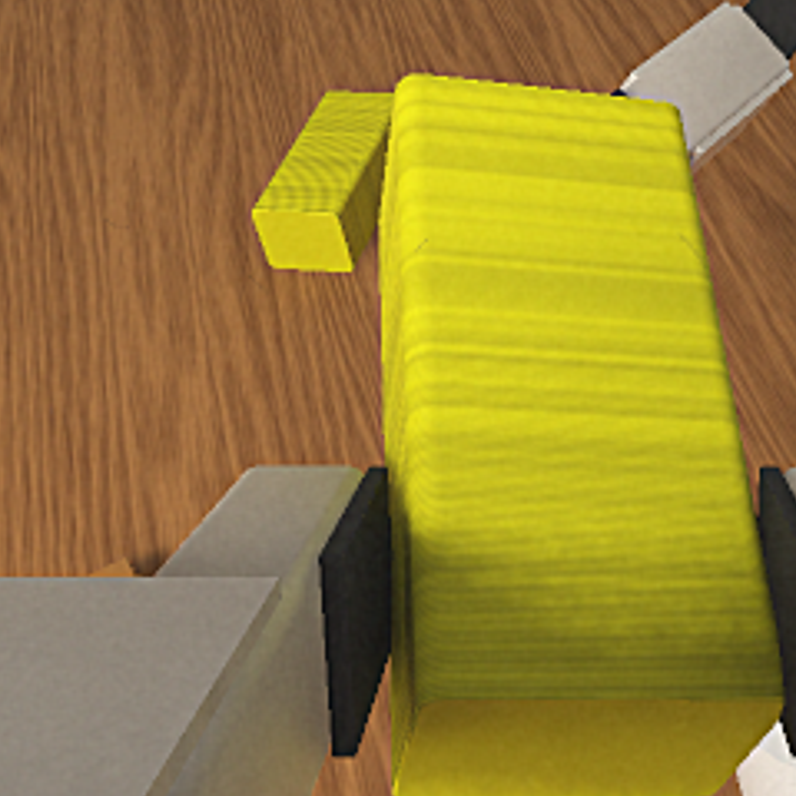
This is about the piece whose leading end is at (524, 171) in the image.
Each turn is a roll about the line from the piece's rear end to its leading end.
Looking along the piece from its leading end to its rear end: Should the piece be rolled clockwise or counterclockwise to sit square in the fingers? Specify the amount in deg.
12° clockwise

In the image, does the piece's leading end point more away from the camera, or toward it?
Away

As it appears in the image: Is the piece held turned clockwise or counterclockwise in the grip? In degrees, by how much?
12° clockwise

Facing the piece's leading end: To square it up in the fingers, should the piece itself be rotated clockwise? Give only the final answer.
Yes

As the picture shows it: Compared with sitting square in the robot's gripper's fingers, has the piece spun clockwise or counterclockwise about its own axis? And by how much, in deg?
12° clockwise
